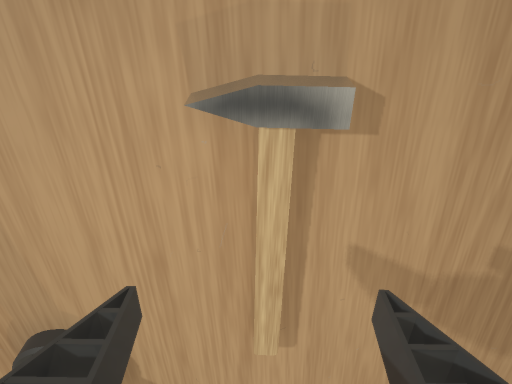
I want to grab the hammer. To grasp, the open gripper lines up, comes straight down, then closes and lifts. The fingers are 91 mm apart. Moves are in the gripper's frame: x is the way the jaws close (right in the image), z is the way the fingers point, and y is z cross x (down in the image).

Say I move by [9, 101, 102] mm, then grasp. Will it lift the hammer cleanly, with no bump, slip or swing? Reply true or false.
false

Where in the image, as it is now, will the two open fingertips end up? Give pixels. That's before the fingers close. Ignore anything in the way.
[209, 291] and [327, 293]

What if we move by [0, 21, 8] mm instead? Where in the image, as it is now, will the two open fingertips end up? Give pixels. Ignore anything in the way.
[151, 321] and [361, 324]

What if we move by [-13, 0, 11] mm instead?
[115, 279] and [335, 283]

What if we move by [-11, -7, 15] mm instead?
[120, 260] and [340, 263]

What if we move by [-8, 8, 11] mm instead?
[129, 293] and [344, 296]

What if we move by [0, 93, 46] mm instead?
[183, 349] and [329, 351]

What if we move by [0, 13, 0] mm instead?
[144, 324] and [369, 327]

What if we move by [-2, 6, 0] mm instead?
[136, 311] and [367, 315]
